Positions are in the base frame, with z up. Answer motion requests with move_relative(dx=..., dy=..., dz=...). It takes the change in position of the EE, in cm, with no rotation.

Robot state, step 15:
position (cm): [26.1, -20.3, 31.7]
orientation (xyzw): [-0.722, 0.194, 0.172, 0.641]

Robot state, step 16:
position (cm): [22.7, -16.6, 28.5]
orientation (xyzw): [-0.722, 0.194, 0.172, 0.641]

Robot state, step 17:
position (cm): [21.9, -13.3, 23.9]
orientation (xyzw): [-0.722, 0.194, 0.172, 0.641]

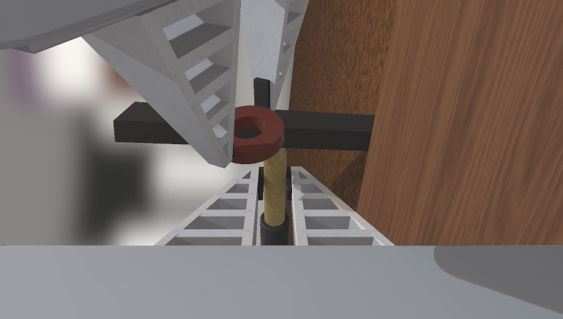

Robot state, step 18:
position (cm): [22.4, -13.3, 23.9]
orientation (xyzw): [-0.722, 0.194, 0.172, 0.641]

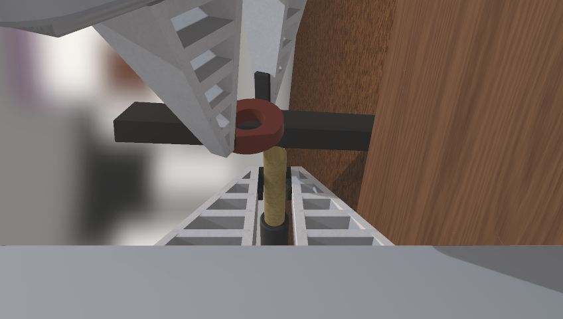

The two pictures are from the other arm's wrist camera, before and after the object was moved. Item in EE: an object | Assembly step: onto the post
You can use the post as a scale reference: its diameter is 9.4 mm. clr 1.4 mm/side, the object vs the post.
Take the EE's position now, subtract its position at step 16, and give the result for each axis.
[-0.3, 3.3, -4.6]

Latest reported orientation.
[-0.722, 0.194, 0.172, 0.641]
